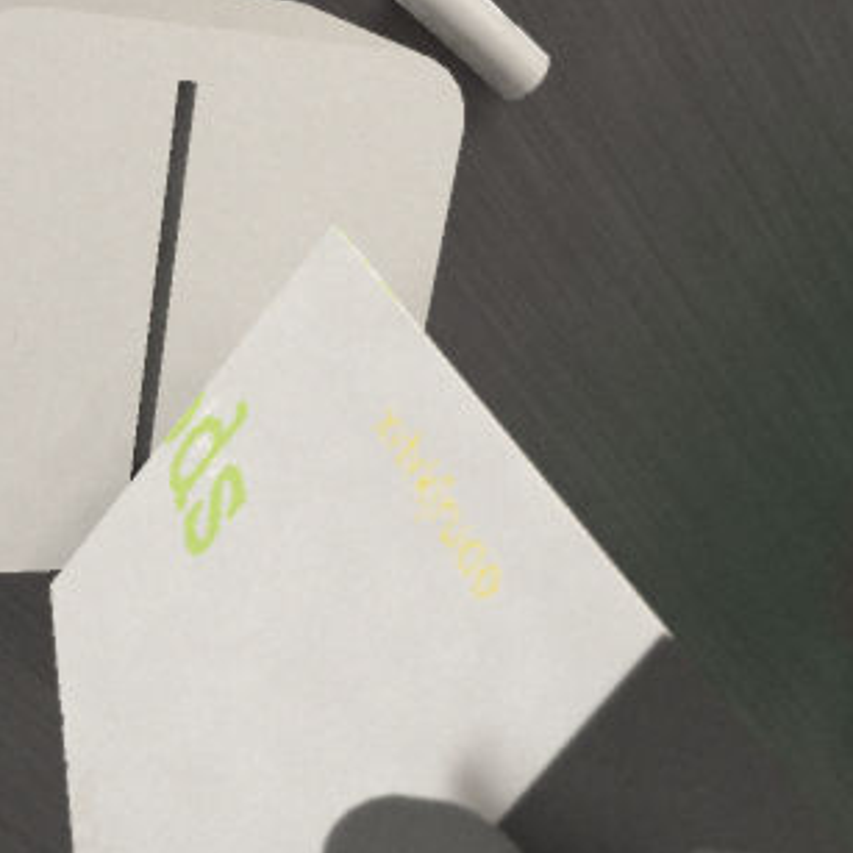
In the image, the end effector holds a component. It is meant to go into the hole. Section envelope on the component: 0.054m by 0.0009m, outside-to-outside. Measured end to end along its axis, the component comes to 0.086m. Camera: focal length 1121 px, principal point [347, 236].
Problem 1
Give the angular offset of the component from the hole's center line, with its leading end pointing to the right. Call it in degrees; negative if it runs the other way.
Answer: +3
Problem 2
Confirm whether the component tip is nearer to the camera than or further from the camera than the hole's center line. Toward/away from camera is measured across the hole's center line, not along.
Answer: further
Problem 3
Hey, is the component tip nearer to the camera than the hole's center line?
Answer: no
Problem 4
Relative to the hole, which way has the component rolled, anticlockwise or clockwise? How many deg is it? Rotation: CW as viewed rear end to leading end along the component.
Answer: clockwise, 29°
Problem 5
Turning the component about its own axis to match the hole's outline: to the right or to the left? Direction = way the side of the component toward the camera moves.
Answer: left
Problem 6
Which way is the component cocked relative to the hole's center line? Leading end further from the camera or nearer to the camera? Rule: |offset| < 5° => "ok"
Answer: ok
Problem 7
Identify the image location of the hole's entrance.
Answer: [160, 300]
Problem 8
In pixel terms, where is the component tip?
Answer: [191, 409]
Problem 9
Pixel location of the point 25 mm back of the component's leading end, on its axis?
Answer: [235, 539]
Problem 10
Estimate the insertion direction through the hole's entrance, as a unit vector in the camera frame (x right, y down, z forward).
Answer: [-0.32, -0.31, 0.90]
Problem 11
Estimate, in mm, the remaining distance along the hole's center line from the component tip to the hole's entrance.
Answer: 15.0 mm
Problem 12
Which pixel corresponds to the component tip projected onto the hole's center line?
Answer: [183, 348]
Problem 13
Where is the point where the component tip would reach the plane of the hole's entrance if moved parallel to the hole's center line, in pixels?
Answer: [168, 356]
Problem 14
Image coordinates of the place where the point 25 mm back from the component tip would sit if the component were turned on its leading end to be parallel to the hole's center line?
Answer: [243, 527]
